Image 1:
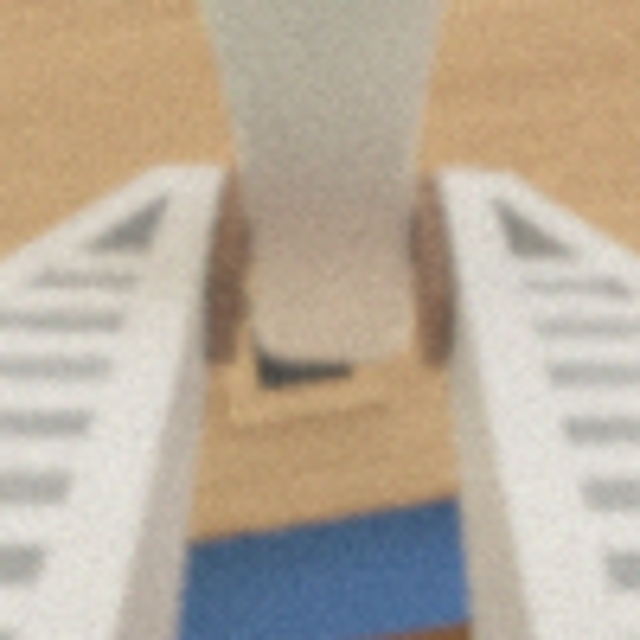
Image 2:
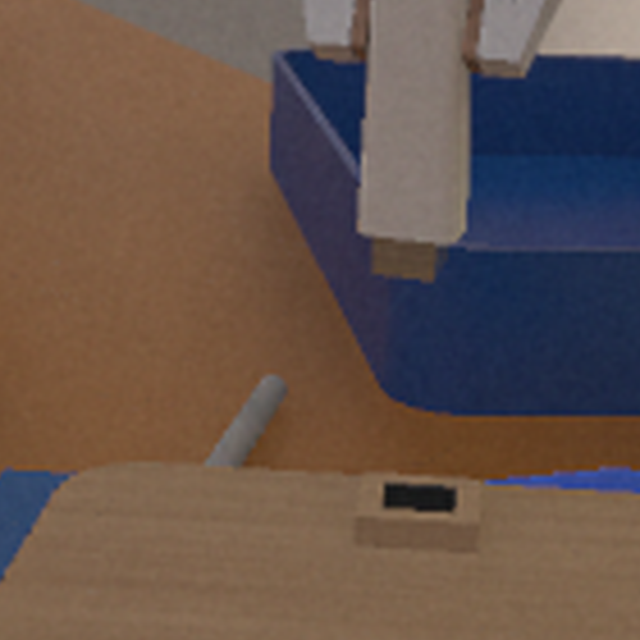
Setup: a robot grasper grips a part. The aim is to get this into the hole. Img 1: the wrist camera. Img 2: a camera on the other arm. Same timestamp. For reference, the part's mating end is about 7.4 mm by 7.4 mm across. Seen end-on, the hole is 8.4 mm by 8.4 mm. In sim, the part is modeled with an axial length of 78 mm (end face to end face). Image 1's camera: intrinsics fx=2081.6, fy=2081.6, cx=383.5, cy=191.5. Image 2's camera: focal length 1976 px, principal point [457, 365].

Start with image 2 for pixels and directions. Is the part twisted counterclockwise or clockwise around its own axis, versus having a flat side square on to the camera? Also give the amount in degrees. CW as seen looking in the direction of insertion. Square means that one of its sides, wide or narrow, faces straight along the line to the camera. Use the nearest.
Can't tell exactly from this view: probably between 41° clockwise and 7° clockwise. I'd look again from closer, or from another side.
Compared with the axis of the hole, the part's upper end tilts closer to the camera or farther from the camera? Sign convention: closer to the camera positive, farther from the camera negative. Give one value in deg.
6
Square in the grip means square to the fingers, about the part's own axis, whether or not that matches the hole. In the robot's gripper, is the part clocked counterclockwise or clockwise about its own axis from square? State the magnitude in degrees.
0°
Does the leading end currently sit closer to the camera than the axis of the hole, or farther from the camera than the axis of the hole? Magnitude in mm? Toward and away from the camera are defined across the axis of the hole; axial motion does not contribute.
farther, 2 mm
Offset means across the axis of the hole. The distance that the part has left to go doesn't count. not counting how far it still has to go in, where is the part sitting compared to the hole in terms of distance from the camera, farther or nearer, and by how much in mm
farther, 2 mm
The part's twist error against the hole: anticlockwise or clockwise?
The twist error is clockwise.
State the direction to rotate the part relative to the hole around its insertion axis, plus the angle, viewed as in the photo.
counterclockwise, 11°
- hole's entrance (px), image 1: [298, 337]
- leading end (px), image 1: [333, 318]
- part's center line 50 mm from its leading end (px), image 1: [327, 104]
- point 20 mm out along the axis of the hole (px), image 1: [296, 308]
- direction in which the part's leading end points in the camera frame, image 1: [-0.02, 0.30, 0.95]
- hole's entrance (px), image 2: [419, 497]
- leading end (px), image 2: [410, 267]
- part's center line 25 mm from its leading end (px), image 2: [419, 58]
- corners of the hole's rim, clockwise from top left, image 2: [386, 482], [455, 486], [453, 512], [382, 508]
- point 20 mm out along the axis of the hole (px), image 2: [428, 337]
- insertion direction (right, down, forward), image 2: [-0.06, 0.95, 0.30]
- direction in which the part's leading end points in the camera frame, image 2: [-0.05, 0.91, 0.41]
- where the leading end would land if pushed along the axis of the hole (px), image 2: [399, 489]
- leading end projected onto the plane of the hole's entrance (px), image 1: [330, 357]
